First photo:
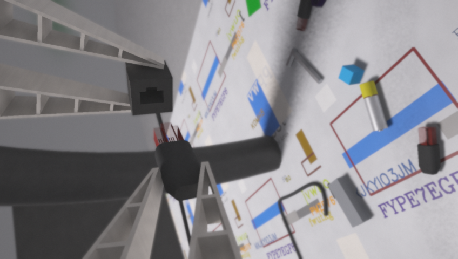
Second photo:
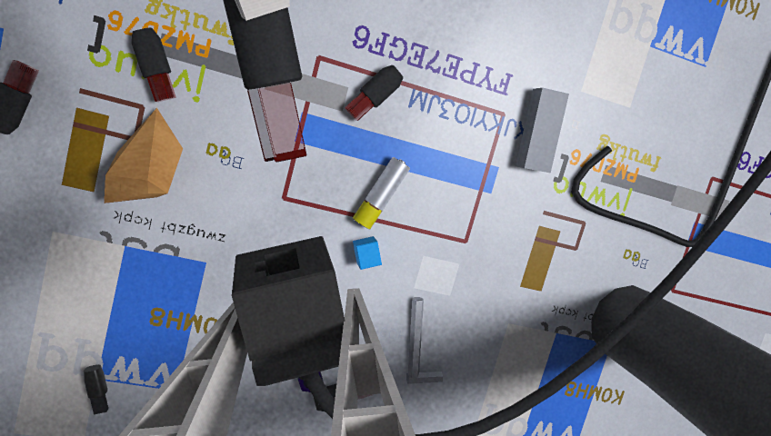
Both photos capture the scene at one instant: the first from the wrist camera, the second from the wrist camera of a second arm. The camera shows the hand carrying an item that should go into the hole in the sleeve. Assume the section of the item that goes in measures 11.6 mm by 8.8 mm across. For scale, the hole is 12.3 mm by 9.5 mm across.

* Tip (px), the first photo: (165, 131)
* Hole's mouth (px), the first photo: (152, 97)
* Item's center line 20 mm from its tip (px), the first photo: (175, 157)
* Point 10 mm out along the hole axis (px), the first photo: (155, 107)
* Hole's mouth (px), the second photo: (281, 261)
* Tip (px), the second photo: (290, 155)
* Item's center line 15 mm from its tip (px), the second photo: (274, 84)
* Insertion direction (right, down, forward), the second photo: [0.15, 0.93, 0.33]
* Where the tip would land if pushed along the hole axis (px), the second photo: (311, 249)
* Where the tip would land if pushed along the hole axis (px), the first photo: (158, 108)

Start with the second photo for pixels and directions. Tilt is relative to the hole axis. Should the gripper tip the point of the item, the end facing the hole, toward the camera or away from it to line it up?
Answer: Away from it

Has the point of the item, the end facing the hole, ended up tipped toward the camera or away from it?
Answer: Toward the camera

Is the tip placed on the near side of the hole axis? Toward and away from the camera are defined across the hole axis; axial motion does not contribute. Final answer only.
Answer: No

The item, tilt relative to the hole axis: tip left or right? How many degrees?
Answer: 1° right

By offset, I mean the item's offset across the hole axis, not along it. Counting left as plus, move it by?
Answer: 7 mm

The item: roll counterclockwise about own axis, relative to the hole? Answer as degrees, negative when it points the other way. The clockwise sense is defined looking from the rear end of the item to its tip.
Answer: -1
